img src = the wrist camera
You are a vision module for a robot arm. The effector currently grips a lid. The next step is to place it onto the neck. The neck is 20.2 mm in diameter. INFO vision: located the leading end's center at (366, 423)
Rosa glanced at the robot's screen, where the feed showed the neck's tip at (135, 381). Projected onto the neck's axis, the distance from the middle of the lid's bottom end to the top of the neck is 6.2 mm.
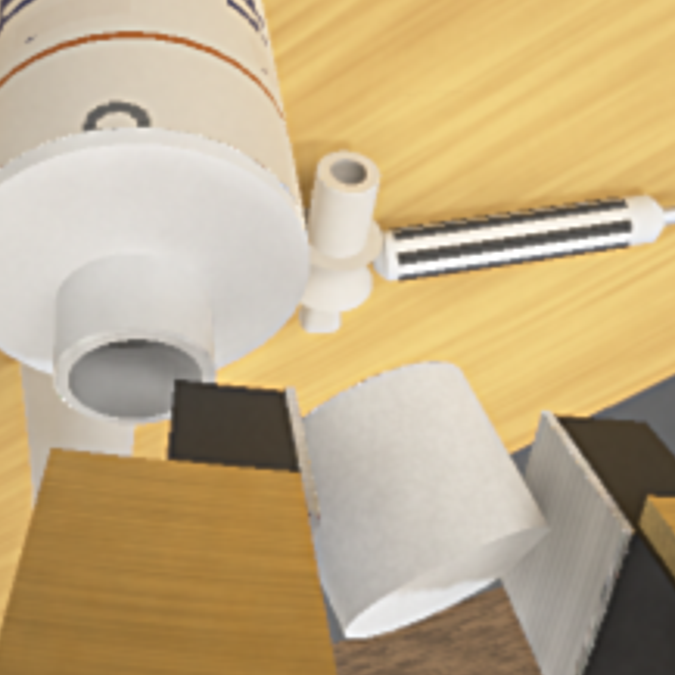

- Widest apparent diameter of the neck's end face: 157 px
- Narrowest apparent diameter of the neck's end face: 92 px
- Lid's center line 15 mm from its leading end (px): (420, 528)
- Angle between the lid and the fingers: 43 degrees
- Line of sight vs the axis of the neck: 54 degrees
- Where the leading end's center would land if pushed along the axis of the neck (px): (358, 382)

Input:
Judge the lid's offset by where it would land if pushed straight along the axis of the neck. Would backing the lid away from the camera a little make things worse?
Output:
Yes

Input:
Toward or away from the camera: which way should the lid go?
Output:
Toward the camera

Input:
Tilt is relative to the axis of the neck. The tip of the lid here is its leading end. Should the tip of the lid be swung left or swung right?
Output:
It should be swung right.

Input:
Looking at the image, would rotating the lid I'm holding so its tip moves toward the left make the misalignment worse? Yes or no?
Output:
Yes

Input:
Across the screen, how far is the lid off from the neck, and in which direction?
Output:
27.6 mm to the right

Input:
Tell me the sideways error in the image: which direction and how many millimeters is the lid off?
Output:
Right, 27.6 mm

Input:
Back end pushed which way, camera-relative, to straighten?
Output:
Toward the camera.

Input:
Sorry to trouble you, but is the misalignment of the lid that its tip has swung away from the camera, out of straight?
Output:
No
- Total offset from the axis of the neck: 28.3 mm
